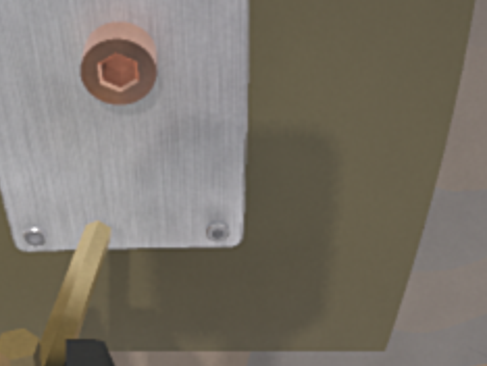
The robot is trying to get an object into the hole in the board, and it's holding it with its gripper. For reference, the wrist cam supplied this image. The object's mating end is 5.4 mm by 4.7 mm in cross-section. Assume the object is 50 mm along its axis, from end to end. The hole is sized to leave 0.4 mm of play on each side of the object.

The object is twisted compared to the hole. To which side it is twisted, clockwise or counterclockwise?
Clockwise

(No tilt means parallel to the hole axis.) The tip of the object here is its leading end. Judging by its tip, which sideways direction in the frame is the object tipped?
Right

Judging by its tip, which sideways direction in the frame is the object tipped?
Right

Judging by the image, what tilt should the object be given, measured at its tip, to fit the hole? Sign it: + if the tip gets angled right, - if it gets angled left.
-8°

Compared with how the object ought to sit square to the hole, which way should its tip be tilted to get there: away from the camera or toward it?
Toward it

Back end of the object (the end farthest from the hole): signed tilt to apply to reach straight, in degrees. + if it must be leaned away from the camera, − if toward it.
5°

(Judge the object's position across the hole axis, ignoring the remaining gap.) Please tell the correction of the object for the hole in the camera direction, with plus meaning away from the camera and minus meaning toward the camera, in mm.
-30 mm

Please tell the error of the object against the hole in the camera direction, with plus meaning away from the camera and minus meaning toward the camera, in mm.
+30 mm

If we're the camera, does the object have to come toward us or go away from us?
toward us
